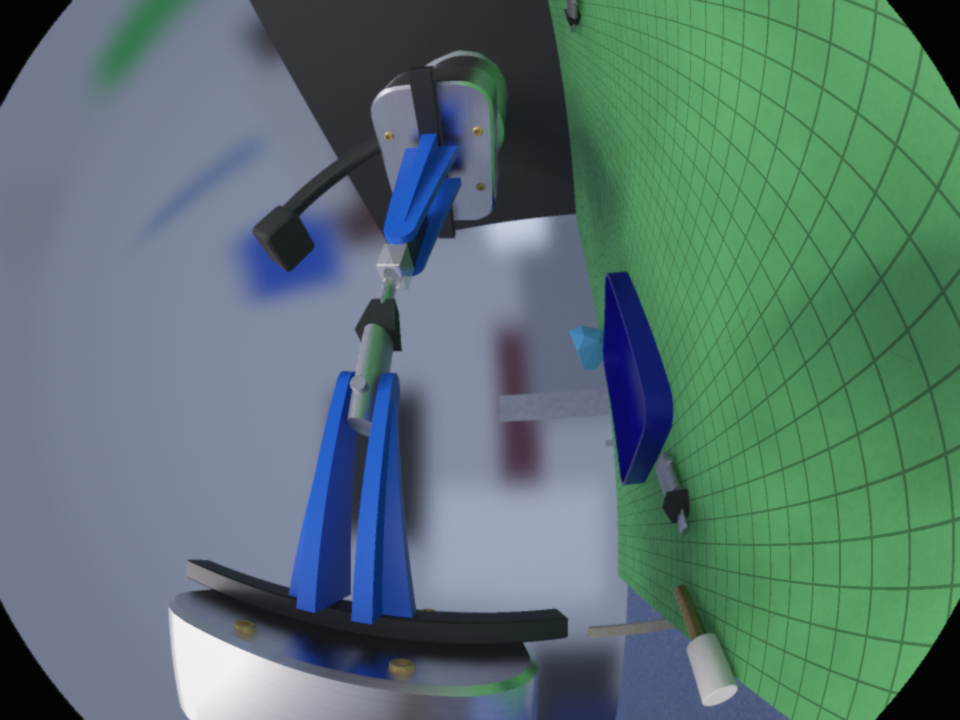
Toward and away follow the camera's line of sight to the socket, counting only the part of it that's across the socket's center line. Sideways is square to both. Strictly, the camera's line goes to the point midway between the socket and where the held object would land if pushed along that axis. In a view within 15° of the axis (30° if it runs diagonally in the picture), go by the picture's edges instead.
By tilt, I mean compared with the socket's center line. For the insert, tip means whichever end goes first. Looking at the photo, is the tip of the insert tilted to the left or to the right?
To the left.
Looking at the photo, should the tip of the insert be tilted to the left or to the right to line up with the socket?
To the right.
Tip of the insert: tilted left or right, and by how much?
Left by 5°
